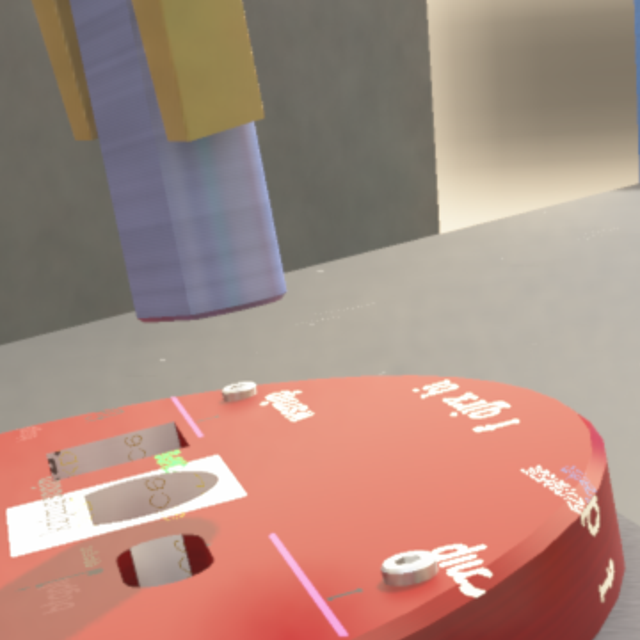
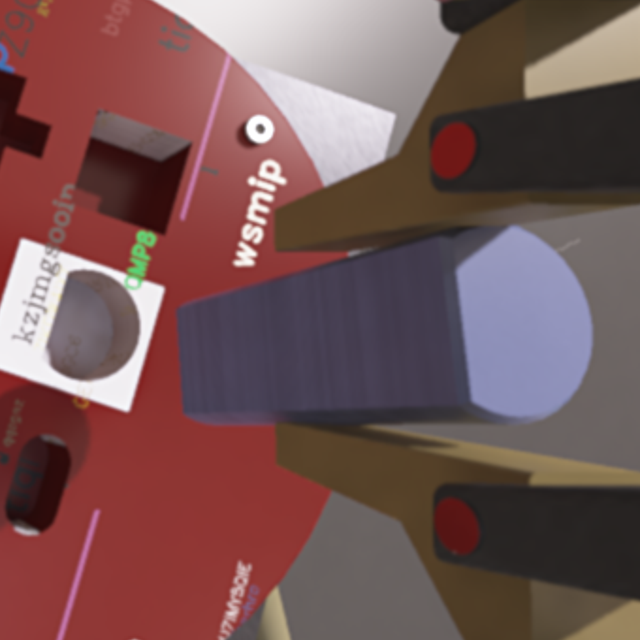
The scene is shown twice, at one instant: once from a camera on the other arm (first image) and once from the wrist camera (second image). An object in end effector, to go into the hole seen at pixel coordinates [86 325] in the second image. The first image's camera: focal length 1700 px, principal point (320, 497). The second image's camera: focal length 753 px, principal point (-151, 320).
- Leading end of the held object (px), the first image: (206, 313)
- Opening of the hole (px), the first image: (136, 497)
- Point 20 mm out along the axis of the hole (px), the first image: (96, 337)
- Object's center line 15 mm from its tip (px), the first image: (180, 185)
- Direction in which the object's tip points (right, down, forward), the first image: [0.19, 0.97, 0.18]
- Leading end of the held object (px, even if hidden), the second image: (210, 361)
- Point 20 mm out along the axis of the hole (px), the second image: (136, 316)
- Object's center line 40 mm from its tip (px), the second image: (448, 327)
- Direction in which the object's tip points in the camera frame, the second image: [-0.13, 0.14, 0.98]
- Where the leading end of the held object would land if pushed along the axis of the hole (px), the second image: (149, 363)
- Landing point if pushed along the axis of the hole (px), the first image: (244, 475)

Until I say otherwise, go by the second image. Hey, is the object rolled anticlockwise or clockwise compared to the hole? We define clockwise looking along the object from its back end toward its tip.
Anticlockwise

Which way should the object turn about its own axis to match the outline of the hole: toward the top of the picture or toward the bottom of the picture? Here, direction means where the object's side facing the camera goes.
Up

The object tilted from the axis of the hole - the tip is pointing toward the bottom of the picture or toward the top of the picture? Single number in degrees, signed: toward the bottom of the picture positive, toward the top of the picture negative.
3.4

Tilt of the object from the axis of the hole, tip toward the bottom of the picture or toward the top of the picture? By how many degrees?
Down, 3.4°

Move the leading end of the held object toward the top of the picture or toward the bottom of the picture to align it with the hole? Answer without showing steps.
Up

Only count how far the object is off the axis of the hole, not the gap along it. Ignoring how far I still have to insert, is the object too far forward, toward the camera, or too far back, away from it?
It's too far back.

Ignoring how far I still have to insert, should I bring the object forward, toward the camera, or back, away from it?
I should bring it forward.

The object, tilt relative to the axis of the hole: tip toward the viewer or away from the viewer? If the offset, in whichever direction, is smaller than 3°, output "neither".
Toward

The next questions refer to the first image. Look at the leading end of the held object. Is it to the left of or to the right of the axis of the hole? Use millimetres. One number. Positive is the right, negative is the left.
13.2

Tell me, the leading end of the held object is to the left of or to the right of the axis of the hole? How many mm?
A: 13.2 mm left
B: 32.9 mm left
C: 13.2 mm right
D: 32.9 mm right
C
